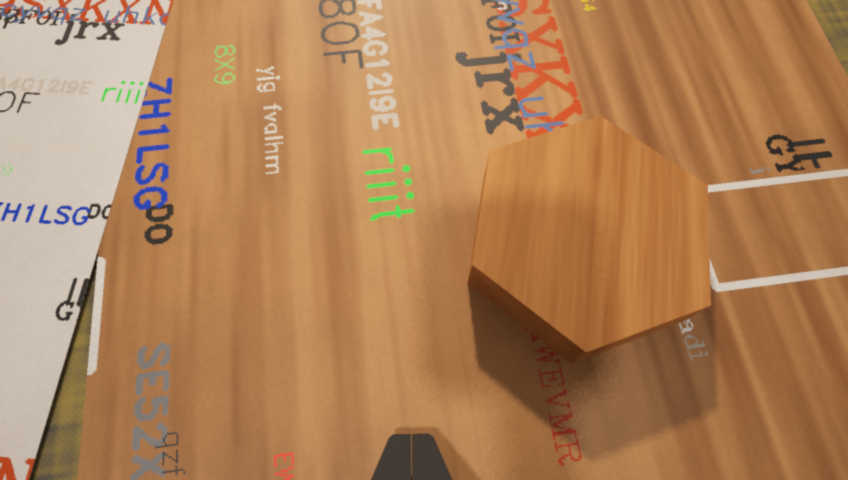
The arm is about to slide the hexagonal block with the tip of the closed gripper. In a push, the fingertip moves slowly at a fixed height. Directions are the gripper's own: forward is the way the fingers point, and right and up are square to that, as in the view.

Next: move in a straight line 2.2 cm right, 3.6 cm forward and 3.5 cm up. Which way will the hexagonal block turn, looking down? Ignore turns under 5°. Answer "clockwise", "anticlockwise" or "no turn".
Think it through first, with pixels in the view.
The push goes from (411, 442) to (504, 219).
In the view, it goes mostly up.
The center of mass is at (586, 234).
The push's line passes left of the center of mass.
Pushing up, left of the center of mass, turns it clockwise.
Answer: clockwise

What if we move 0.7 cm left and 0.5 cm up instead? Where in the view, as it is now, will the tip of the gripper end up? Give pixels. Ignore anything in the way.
(374, 423)
